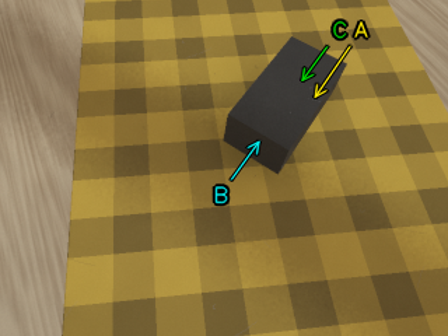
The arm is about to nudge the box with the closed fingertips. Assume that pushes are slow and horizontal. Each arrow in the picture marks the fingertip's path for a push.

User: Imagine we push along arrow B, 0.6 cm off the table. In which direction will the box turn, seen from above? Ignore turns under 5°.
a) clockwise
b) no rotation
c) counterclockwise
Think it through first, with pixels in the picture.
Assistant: The push goes from (231, 179) to (258, 141).
In the picture, it goes mostly up.
The center of mass is at (285, 102). Projected to the push's height, it's at (282, 108).
The push's line passes through the center of mass.
Pushing up, through the center of mass, slides it with almost no turn.
Answer: b
